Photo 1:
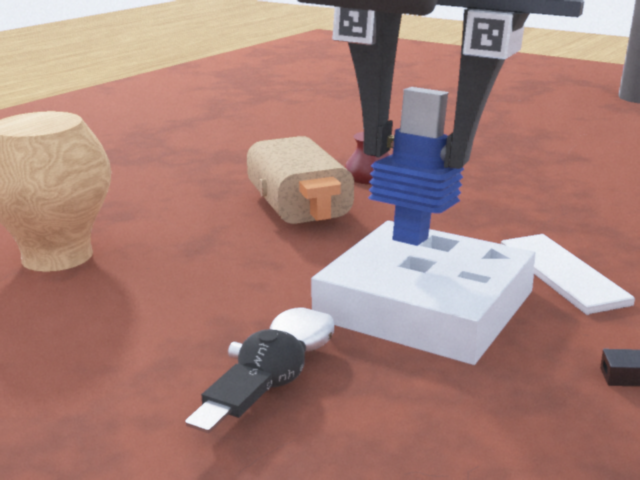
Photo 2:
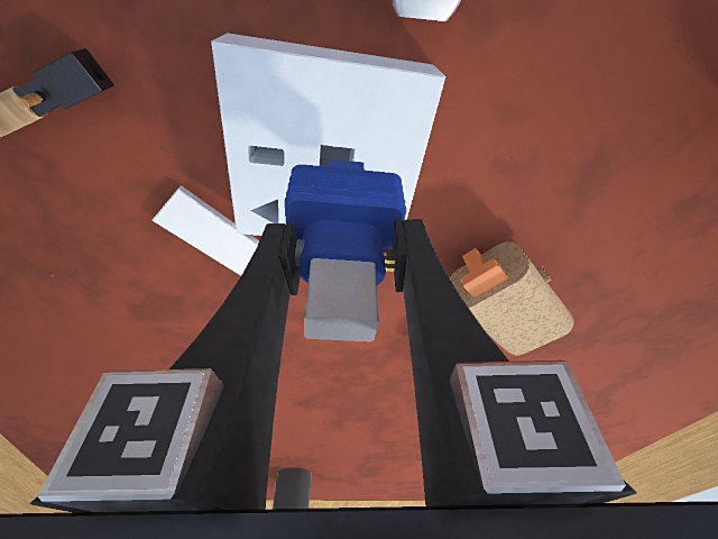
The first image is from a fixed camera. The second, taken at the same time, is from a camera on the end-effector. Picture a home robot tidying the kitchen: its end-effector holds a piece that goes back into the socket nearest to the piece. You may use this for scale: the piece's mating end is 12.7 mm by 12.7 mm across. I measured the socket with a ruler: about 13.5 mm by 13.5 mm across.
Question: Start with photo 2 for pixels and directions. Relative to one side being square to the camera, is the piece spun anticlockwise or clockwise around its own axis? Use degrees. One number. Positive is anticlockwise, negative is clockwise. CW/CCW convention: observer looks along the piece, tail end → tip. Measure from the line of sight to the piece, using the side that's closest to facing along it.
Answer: -3

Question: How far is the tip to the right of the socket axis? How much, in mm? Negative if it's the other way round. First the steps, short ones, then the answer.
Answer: Tip at [345, 175], socket at [335, 163]
Gap along the axis ≈ 11.7 mm
Pushed straight in, it lands at [344, 162]
Its miss has a component of 9.0 px to the right
Scale that way ≈ 2.46 px/mm
Offset = 9.0 / 2.46 = 3.7 mm
Final answer: 3.7

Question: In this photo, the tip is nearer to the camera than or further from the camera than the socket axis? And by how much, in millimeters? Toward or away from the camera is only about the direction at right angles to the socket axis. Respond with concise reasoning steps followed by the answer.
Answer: Photo 2: tip at [345, 175], socket at [335, 163]
Photo 1: tip at [410, 240], socket at [417, 263]
Let g be the gap along the axis, d the offset away from photo 2's camera, and s the offset to the right in photo 2
s ≈ 3.6 mm
In photo 2 it looks 4.1 mm out along the axis: 0.4 g + 0.91 d - 0.03 s = 4.1
In photo 1 it looks 10.7 mm out along the axis: 0.9 g + 0.42 d + 0.13 s = 10.7
Solving: g = 11.6 mm, d = -0.5 mm
Final answer: Nearer, 0.5 mm

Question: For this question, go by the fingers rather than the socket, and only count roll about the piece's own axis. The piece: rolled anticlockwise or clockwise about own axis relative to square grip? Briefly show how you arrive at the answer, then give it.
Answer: Across its tip, its midline runs from [329, 173] to [361, 176]
Square in the fingers, that would run from [329, 175] to [361, 174]
So it's rolled about 8° clockwise
Final answer: Clockwise

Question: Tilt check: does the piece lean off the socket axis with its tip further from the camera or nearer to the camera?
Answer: Nearer

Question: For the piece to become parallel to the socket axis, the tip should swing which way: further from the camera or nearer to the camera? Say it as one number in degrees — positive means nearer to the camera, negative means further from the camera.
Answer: -6

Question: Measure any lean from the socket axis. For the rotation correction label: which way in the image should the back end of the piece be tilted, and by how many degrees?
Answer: Right, 2°

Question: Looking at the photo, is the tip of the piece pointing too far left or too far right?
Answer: It's pointing too far right.
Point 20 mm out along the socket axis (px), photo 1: [418, 223]
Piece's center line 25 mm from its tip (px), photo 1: [415, 187]
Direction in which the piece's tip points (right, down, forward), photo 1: [-0.06, 0.94, 0.33]
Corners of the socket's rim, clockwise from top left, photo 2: [320, 145], [354, 149], [350, 180], [318, 177]
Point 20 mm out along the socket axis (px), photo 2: [335, 187]
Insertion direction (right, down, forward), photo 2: [-0.05, -0.66, 0.75]
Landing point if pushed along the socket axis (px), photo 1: [409, 263]

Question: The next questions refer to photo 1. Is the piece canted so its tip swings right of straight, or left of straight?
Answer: Left

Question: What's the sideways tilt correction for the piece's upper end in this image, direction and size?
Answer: Left, 4°
